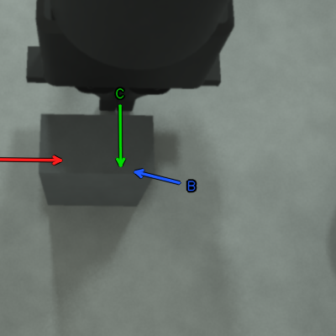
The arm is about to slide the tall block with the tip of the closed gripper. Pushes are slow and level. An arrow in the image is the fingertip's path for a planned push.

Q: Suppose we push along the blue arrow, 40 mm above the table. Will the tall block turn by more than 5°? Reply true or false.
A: false
